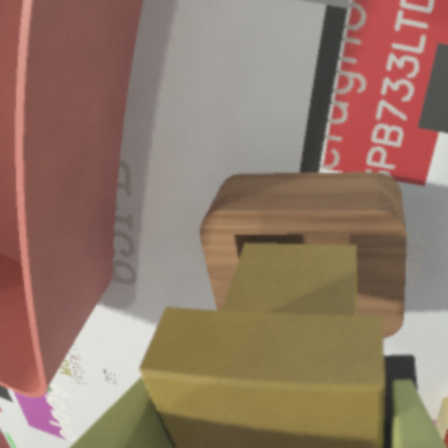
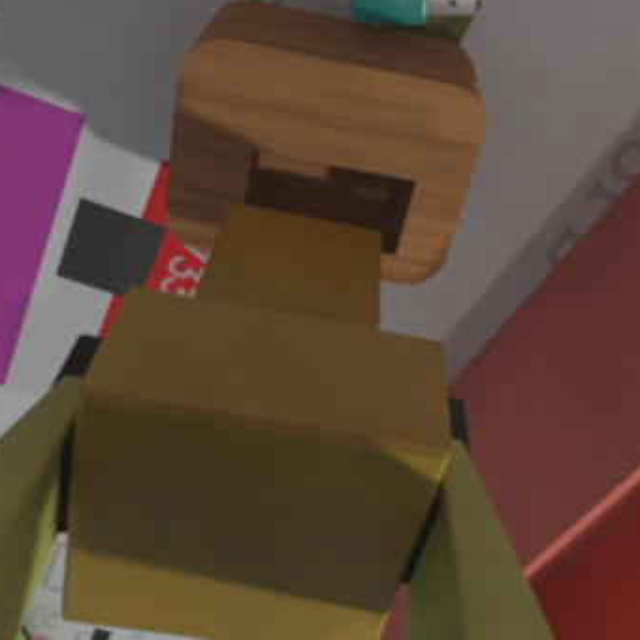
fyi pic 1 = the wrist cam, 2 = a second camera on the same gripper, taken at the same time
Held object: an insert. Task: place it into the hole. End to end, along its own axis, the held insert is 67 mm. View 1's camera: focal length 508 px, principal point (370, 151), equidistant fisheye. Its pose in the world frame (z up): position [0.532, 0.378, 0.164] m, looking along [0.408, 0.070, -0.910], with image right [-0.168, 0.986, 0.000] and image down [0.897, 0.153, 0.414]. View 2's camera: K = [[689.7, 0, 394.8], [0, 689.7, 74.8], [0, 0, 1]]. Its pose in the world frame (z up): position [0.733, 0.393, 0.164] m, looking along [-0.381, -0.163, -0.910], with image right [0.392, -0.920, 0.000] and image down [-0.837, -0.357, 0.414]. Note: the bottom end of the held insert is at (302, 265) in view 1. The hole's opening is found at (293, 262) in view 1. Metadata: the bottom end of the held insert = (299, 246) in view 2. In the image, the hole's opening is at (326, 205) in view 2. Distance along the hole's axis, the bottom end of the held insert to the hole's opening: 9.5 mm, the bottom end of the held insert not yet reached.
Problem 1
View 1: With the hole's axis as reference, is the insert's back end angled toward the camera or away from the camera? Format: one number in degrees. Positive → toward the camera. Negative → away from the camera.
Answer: -1

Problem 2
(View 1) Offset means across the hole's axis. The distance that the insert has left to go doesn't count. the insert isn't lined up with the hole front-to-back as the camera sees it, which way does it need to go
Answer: back, away from the camera

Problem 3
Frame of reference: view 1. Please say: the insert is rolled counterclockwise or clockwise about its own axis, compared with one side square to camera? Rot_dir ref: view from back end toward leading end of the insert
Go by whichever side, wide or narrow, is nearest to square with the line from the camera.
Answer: Counterclockwise
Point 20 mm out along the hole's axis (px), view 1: (286, 300)
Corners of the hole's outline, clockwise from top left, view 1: (233, 234), (349, 234), (352, 287), (243, 286)
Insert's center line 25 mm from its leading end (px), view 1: (292, 320)
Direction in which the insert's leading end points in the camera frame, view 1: [0.00, -0.43, 0.90]
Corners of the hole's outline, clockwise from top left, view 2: (252, 150), (416, 181), (395, 255), (240, 228)
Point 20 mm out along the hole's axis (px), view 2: (318, 260)
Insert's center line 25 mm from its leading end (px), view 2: (283, 326)
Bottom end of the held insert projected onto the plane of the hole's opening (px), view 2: (304, 221)
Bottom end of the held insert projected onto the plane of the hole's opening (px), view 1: (305, 248)
